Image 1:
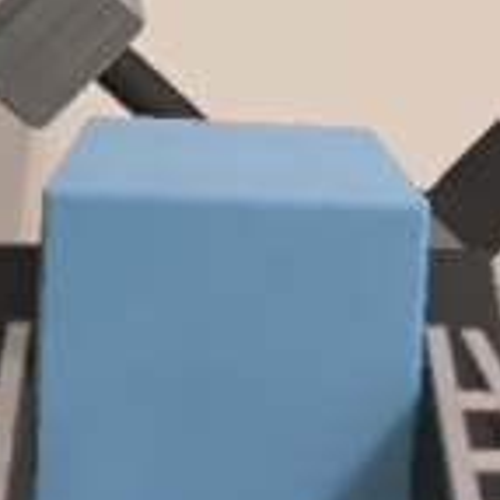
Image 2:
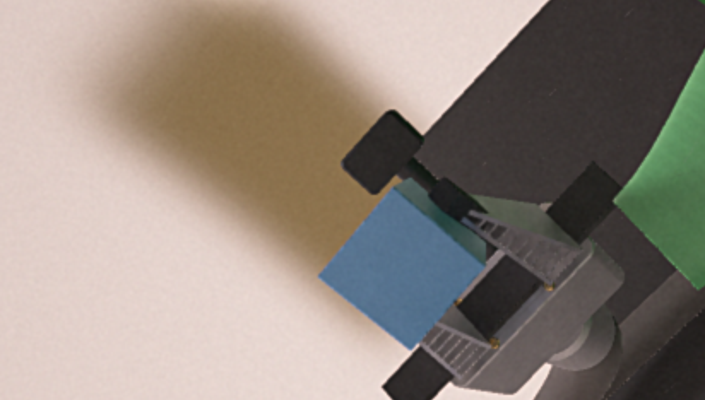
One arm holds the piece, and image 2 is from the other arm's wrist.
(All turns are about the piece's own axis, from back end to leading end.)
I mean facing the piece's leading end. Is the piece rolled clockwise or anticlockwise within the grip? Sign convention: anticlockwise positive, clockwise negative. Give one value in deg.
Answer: 2
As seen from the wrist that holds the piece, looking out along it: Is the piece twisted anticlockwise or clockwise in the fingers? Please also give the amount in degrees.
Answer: 2° clockwise
